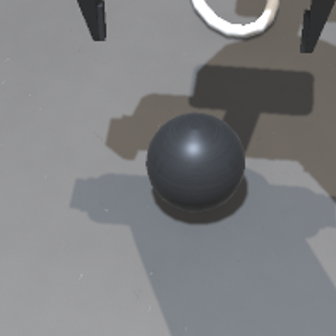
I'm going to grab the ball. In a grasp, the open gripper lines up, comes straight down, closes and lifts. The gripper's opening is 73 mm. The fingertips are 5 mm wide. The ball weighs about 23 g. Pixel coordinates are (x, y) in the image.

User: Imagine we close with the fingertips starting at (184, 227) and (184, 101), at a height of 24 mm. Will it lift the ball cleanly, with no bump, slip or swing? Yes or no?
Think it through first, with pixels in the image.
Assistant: Way in: clear.
The fingers overlap it by 18 mm from their tips.
Width at the pads: 39 mm
Once gripped, the pads press on it about 15° from head-on.
Weight: about 23 g
Center of mass: (195, 162), 5 mm horizontally from the middle of where it's gripped
The pads can hold that.
Answer: Yes
